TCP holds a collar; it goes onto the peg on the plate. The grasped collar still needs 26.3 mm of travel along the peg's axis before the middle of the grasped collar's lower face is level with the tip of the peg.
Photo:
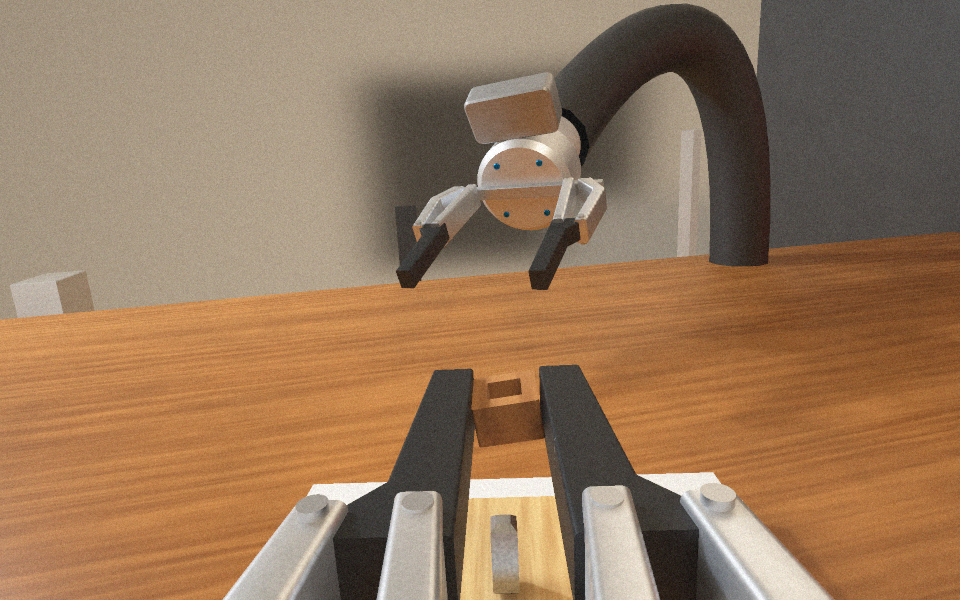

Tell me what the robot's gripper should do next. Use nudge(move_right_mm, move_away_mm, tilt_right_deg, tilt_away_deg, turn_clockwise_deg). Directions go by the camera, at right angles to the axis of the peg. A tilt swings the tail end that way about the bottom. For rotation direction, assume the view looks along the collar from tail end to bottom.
nudge(-2.9, 1.2, 8, 5, 0)
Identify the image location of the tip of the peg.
(503, 519)
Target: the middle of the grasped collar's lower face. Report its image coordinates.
(511, 425)
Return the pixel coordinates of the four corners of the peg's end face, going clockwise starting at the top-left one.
(496, 514), (510, 514), (510, 523), (496, 523)
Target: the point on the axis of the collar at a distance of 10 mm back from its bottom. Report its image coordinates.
(504, 389)
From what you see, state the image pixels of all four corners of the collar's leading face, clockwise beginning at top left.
(480, 414), (540, 405), (545, 439), (479, 448)
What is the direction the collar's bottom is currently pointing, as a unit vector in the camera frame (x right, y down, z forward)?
[0.18, 0.93, 0.31]
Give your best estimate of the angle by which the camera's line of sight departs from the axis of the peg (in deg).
54
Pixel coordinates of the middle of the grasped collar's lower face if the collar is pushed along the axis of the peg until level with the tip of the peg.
(514, 521)
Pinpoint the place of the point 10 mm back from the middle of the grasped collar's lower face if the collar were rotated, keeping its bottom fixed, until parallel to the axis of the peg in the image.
(509, 387)
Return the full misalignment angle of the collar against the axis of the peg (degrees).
9
